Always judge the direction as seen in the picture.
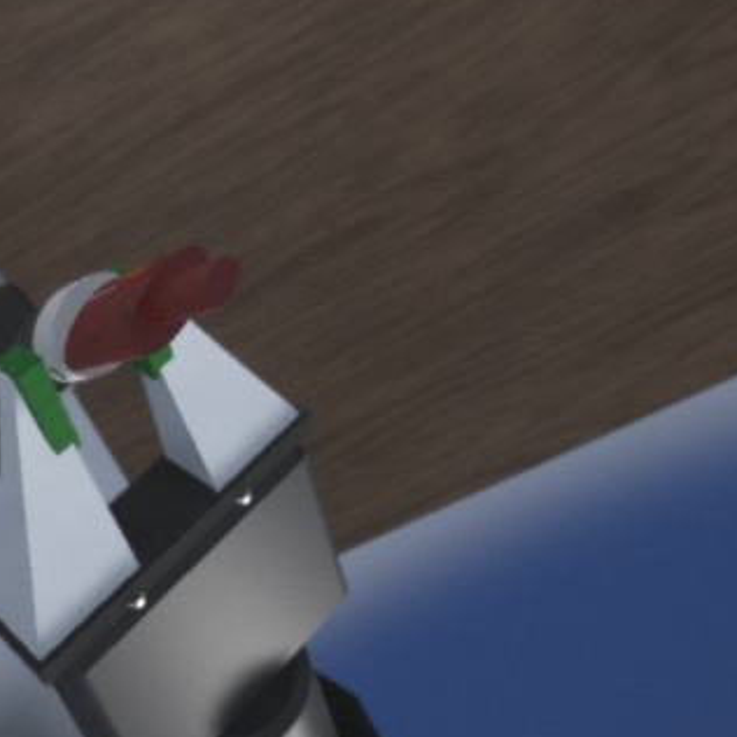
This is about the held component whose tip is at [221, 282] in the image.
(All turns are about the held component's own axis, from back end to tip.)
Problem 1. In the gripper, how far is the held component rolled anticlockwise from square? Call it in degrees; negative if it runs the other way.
18
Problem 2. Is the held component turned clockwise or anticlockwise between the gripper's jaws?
Anticlockwise
